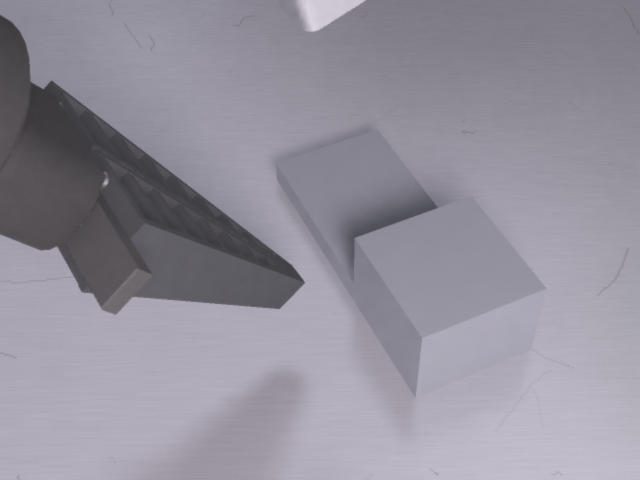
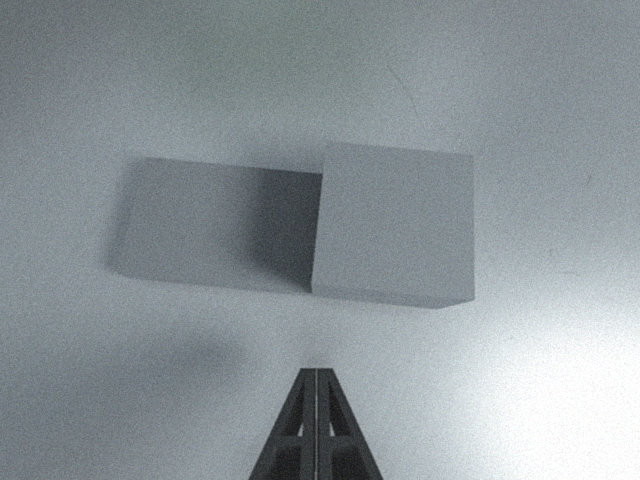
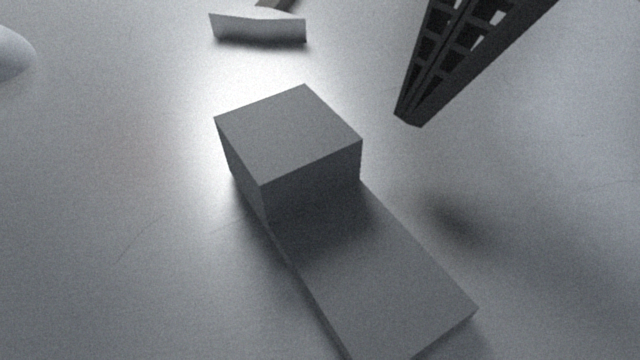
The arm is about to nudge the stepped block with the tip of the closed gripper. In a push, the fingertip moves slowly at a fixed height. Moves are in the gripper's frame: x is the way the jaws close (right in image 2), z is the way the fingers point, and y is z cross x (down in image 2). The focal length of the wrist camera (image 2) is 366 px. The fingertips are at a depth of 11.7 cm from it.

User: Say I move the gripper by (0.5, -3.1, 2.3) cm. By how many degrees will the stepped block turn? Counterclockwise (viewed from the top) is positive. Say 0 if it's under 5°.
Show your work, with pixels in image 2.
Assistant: The push goes from (316, 385) to (332, 267).
In image 2, it goes mostly up.
The center of mass is at (336, 229). Projected to the push's height, it's at (338, 217).
The push's line passes through the center of mass.
Pushing up, through the center of mass, slides it with almost no turn.
Answer: 0

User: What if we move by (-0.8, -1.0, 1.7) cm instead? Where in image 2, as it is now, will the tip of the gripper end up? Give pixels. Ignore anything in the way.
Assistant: (294, 328)

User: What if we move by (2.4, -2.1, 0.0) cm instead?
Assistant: (397, 329)

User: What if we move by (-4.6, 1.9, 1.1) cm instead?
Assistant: (191, 405)

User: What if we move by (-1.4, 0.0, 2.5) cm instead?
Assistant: (281, 336)
